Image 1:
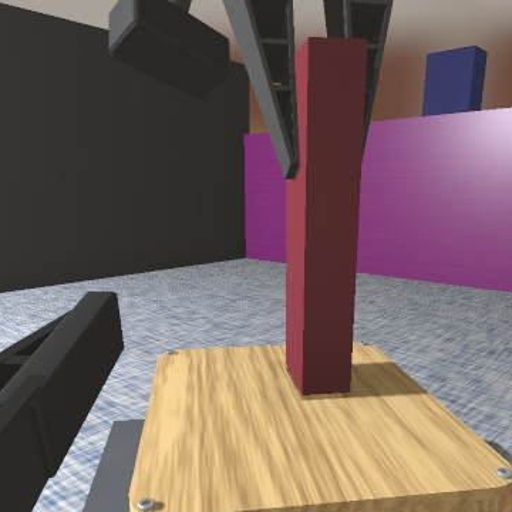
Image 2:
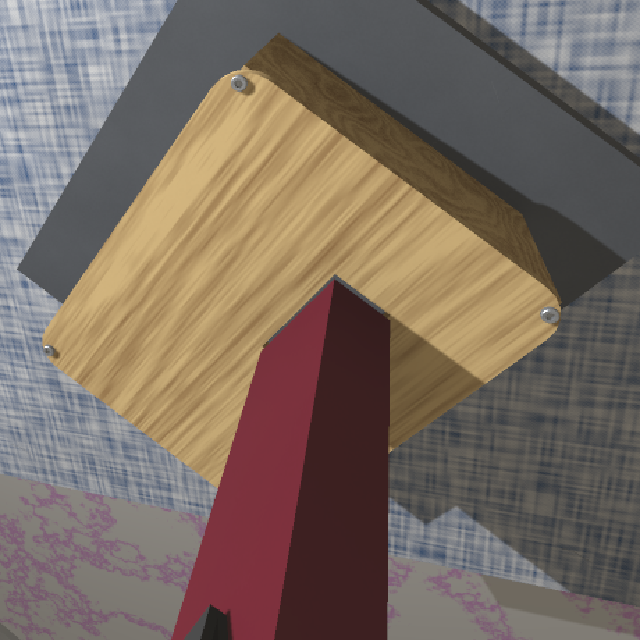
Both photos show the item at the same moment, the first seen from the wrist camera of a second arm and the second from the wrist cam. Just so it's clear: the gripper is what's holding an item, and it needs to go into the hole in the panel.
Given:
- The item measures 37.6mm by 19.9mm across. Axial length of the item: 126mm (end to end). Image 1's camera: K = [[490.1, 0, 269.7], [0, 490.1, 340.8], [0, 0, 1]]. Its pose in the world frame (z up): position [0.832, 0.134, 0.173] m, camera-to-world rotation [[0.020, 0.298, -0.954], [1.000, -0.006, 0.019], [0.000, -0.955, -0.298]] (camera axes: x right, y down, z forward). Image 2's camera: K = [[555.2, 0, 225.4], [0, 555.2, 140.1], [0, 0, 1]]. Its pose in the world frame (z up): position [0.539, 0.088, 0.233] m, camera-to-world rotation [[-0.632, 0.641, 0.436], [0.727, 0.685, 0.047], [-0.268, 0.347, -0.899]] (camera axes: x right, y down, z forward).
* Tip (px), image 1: (315, 376)
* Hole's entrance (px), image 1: (315, 381)
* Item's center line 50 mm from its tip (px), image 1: (318, 262)
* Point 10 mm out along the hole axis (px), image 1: (316, 360)
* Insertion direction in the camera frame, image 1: [0.00, 0.95, 0.30]
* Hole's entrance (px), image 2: (323, 331)
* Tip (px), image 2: (322, 336)
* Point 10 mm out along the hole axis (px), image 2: (319, 354)
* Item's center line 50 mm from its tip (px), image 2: (296, 485)
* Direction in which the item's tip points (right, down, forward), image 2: [0.27, -0.35, 0.90]
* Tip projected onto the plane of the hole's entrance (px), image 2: (323, 331)
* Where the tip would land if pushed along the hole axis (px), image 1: (315, 381)
